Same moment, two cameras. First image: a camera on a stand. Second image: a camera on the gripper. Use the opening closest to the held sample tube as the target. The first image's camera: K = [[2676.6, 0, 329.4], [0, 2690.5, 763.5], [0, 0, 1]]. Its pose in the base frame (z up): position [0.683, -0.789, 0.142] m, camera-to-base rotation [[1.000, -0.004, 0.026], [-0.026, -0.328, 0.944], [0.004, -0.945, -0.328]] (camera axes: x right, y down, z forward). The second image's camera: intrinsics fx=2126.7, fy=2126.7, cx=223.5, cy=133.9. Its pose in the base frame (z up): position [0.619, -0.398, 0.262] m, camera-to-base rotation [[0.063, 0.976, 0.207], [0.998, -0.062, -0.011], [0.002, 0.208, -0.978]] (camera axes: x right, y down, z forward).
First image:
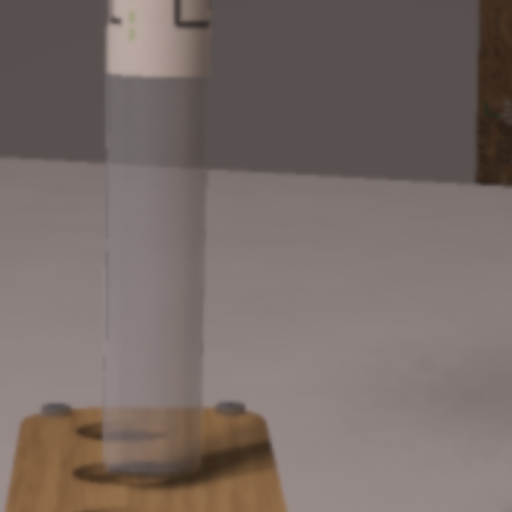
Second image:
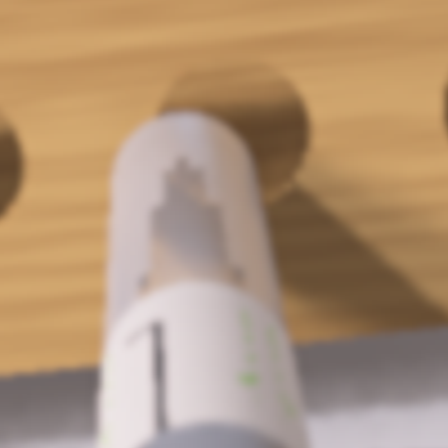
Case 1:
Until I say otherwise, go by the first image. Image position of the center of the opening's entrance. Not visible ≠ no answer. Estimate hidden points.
(125, 472)
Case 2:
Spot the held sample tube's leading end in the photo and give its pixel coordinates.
(151, 470)
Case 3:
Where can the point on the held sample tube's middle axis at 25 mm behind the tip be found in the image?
(154, 297)
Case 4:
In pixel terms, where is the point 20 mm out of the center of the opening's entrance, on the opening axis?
(122, 337)
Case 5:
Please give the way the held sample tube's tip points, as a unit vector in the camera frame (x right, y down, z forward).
[-0.04, 0.96, 0.29]
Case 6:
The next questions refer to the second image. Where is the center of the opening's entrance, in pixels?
(233, 134)
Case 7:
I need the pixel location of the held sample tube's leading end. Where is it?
(183, 179)
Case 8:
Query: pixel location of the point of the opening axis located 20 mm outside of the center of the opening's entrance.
(234, 180)
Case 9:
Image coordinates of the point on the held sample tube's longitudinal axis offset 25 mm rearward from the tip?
(189, 252)
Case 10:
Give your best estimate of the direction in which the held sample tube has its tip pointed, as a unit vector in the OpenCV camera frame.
[-0.04, -0.24, 0.97]
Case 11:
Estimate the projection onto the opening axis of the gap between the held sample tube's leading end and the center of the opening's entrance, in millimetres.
1.5
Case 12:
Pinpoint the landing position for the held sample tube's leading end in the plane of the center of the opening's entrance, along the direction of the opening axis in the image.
(183, 176)
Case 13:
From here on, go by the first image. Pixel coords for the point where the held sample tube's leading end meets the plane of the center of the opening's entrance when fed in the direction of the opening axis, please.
(151, 480)
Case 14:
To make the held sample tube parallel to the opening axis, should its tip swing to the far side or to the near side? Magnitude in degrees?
2 degrees to the far side
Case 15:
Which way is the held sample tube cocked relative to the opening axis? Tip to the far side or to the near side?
near side
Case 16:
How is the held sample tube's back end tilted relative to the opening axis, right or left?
right
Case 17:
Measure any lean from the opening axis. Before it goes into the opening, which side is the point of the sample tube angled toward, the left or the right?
It's angled toward the left.
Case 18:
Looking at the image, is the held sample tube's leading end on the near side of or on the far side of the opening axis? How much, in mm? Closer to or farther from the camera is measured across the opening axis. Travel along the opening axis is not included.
5.4 mm to the near side
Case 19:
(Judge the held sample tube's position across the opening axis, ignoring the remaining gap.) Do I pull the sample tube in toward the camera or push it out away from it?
Push it out away from the camera, 5.4 mm.
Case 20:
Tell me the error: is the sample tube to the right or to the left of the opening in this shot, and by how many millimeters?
To the right, 3.7 millimeters
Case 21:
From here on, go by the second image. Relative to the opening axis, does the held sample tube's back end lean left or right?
right
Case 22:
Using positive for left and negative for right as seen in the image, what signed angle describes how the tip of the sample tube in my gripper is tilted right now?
2°
